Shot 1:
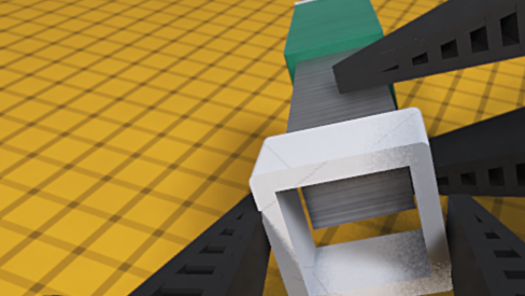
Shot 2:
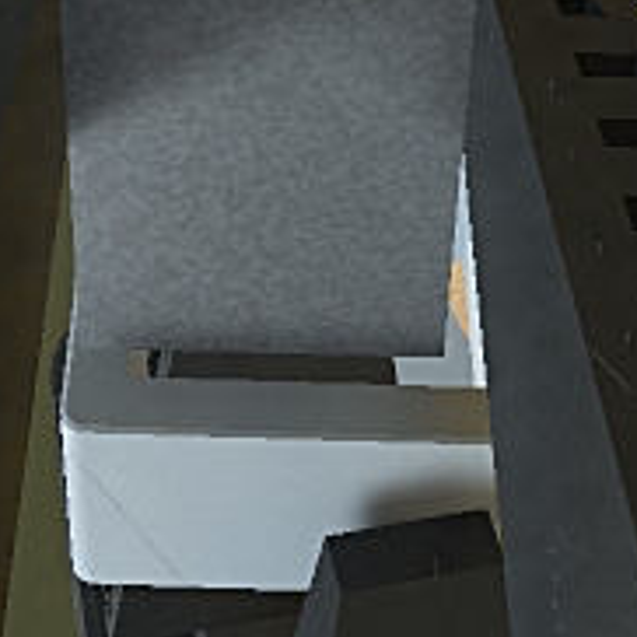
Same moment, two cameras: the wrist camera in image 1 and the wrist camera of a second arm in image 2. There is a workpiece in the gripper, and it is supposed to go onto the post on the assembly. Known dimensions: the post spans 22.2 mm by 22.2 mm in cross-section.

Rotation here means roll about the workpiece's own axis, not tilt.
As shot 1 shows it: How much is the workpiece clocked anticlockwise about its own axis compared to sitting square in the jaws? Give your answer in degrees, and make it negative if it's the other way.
+13
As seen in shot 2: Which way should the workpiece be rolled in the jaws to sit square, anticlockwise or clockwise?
Anticlockwise
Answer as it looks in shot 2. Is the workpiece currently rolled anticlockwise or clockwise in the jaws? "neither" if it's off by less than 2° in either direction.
Clockwise
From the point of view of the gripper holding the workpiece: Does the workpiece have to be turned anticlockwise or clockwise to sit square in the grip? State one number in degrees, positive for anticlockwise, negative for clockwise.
-13
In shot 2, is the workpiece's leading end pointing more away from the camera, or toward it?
Toward
